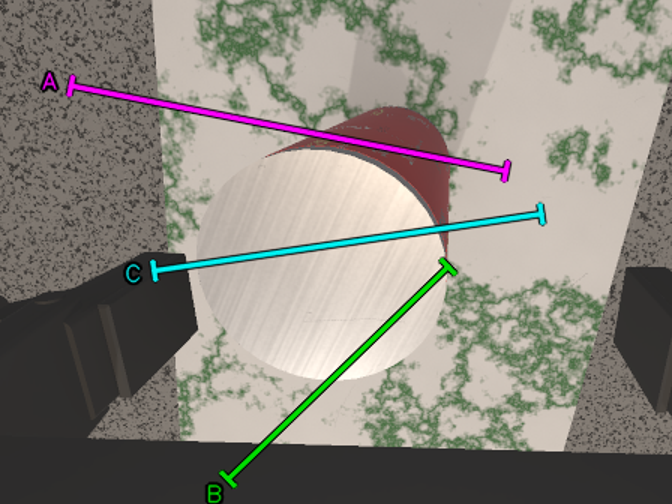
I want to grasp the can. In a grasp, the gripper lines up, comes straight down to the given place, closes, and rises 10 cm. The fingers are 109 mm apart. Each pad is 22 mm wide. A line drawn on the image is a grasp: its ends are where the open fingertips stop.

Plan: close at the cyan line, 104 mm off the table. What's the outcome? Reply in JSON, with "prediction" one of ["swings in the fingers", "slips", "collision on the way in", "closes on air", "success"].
{"prediction": "success"}
